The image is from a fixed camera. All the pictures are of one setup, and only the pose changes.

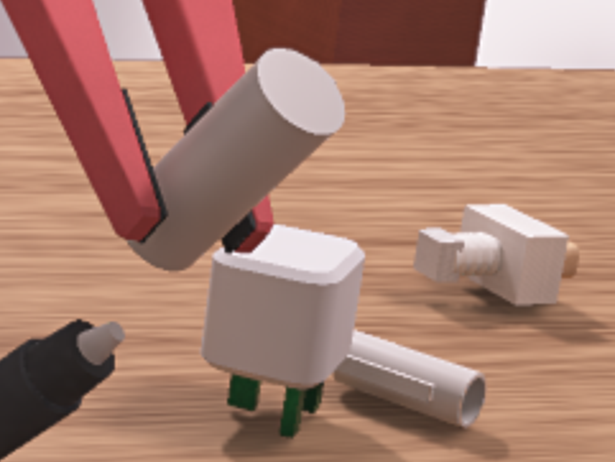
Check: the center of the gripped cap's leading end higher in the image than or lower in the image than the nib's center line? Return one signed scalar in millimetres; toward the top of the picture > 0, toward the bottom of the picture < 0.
9.9
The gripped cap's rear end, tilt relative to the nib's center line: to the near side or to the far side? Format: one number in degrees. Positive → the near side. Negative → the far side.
10
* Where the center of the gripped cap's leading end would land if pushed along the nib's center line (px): (103, 270)
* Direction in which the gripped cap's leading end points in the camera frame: [-0.44, 0.54, 0.72]

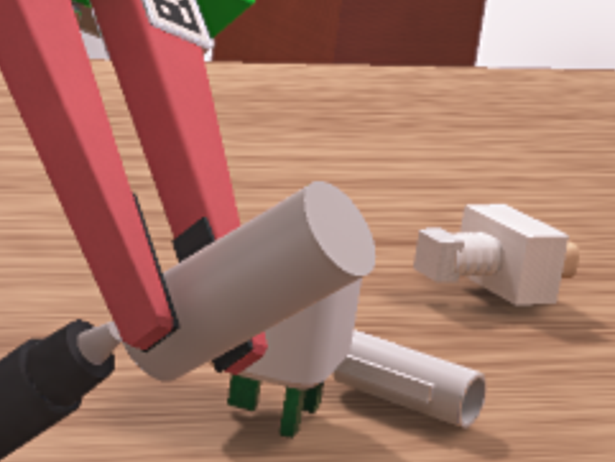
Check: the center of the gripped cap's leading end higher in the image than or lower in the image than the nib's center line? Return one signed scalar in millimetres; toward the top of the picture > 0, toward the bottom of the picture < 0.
-4.1
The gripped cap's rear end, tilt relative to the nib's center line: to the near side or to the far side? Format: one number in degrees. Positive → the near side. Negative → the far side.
2
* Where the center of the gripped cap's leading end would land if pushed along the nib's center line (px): (123, 355)
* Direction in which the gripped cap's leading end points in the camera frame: [-0.63, 0.45, 0.64]

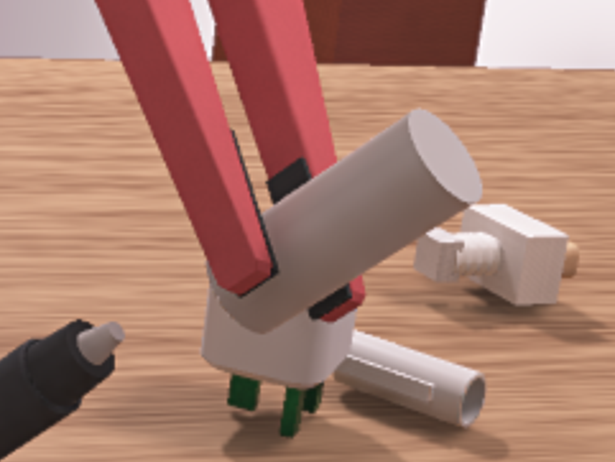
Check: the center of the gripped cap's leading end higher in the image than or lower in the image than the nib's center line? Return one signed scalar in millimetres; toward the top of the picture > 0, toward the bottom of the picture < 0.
-5.8
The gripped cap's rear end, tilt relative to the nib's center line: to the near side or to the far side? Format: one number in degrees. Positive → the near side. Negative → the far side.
-1
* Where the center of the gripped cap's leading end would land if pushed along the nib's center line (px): (126, 365)
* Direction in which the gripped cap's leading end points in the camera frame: [-0.63, 0.51, 0.59]

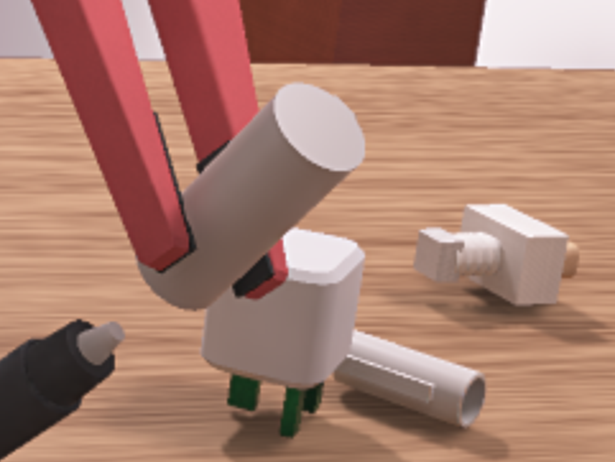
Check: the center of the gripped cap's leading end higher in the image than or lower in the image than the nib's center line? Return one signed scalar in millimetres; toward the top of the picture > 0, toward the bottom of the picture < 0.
2.7
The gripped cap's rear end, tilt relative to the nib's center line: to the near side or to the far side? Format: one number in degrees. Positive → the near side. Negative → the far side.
11
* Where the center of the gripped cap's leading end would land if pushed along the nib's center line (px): (112, 314)
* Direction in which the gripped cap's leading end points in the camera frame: [-0.42, 0.55, 0.72]

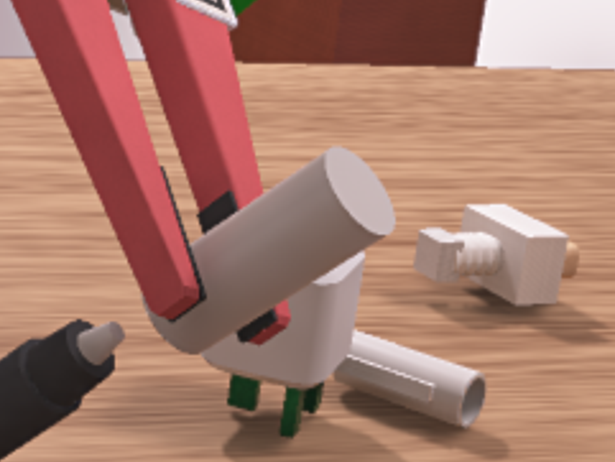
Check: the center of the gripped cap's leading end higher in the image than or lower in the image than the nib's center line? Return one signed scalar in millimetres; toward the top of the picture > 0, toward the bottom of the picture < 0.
-3.0
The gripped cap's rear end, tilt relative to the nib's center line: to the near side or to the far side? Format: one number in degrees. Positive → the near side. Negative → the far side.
-1
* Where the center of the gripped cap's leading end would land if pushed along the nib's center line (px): (143, 334)
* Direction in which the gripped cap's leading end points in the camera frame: [-0.63, 0.51, 0.59]

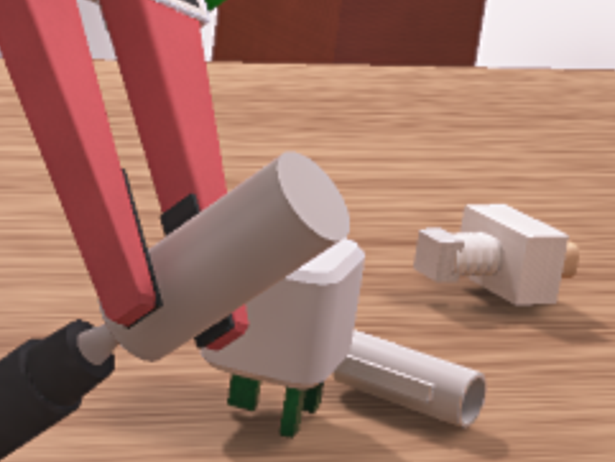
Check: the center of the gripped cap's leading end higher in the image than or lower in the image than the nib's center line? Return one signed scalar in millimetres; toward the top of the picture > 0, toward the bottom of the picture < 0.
0.0
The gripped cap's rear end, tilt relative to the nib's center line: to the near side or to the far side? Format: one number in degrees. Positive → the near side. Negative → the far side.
0
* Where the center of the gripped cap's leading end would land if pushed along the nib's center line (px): (116, 330)
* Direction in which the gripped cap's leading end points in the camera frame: [-0.61, 0.51, 0.60]

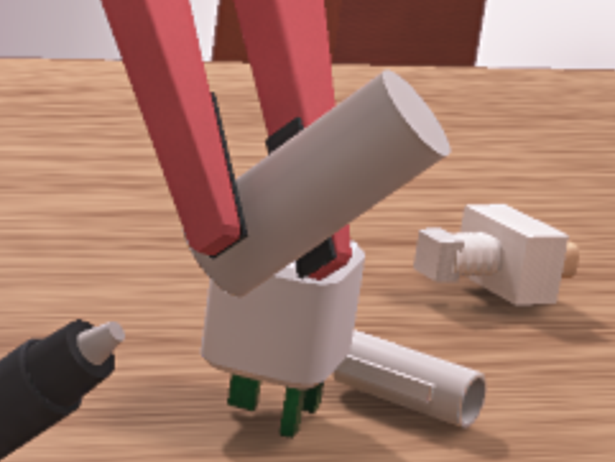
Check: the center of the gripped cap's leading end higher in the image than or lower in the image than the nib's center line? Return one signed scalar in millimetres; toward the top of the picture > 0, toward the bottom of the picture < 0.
1.0
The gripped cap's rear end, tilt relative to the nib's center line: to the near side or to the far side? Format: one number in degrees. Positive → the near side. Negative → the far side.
-9
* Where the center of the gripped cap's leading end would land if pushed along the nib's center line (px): (122, 319)
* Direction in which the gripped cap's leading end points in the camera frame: [-0.69, 0.56, 0.47]

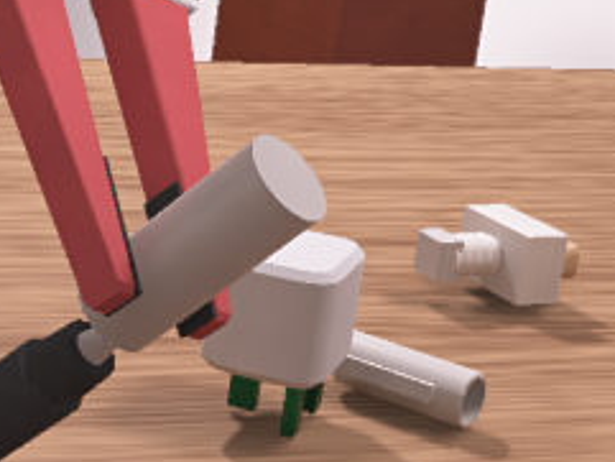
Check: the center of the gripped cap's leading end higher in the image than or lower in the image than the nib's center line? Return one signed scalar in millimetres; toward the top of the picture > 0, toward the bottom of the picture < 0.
3.1
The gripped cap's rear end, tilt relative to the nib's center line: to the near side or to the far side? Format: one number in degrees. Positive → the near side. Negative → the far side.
-1
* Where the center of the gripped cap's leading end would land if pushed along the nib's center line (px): (99, 320)
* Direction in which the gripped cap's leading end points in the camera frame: [-0.61, 0.54, 0.58]
